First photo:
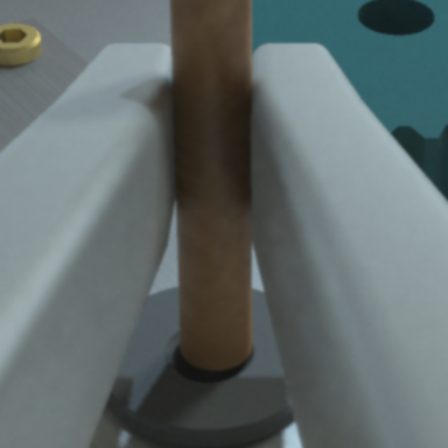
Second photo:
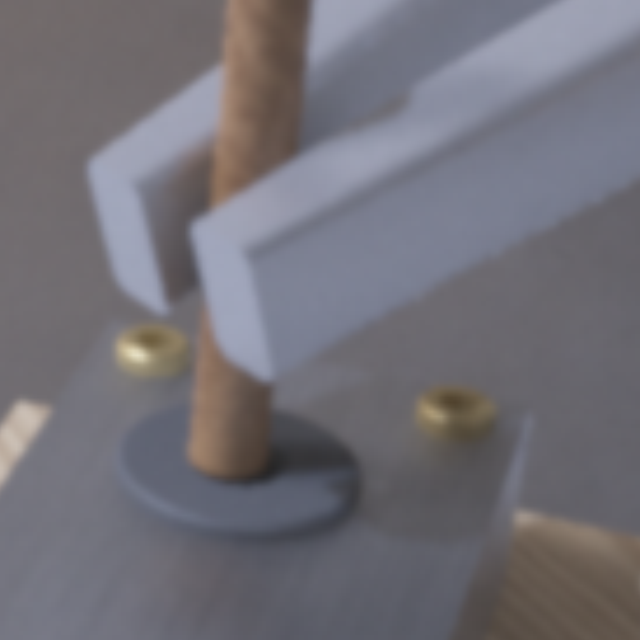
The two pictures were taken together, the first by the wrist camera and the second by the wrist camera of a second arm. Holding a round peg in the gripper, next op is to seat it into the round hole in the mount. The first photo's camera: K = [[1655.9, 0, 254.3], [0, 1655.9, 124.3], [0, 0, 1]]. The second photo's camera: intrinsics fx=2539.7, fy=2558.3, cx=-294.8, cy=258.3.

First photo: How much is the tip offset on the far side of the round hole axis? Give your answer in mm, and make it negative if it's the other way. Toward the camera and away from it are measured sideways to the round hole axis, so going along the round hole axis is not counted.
1
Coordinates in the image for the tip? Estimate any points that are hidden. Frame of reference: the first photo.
[216, 346]
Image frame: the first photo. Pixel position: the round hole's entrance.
[209, 352]
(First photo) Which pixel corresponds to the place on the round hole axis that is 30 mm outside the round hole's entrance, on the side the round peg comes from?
[203, 55]
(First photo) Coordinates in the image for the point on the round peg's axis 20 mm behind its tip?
[213, 156]
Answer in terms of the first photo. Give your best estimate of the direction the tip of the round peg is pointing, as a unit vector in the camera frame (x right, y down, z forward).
[0.00, 0.83, 0.55]
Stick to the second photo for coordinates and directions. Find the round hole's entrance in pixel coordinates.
[238, 460]
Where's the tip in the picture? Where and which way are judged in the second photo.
[228, 457]
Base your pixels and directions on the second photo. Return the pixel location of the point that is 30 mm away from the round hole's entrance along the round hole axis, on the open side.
[271, 121]
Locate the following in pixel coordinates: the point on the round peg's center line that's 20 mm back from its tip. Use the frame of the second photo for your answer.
[248, 236]
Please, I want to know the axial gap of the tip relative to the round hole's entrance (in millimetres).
0
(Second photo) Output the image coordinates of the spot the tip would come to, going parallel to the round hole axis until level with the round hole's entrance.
[227, 459]
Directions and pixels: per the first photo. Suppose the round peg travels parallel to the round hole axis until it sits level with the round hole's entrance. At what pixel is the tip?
[216, 347]
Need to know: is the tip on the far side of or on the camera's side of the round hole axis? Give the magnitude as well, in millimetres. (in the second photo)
0 mm
